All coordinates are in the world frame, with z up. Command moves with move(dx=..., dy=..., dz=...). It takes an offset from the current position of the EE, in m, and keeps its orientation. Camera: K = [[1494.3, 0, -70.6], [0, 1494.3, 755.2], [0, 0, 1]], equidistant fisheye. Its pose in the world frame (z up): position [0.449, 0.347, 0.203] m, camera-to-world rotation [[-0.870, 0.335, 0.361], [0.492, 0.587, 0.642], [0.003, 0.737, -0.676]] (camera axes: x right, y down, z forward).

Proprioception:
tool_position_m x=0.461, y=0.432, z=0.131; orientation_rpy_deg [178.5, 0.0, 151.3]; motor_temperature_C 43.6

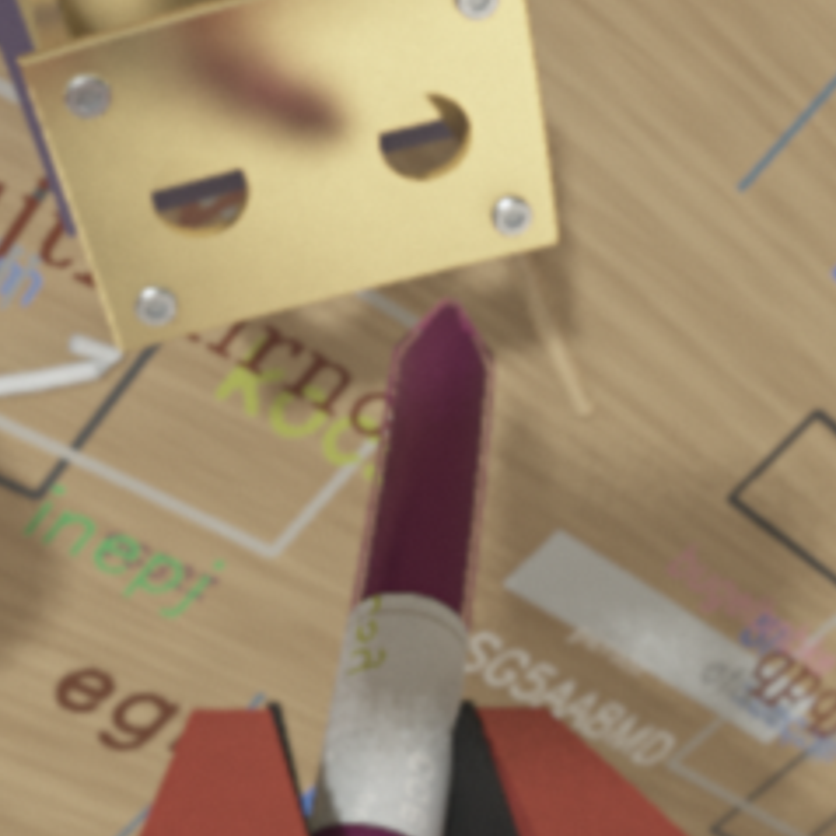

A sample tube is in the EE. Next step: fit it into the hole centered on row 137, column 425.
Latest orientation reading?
[178.5, 0.0, 151.3]
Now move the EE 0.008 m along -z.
move(dx=0.000, dy=0.000, dz=-0.008)
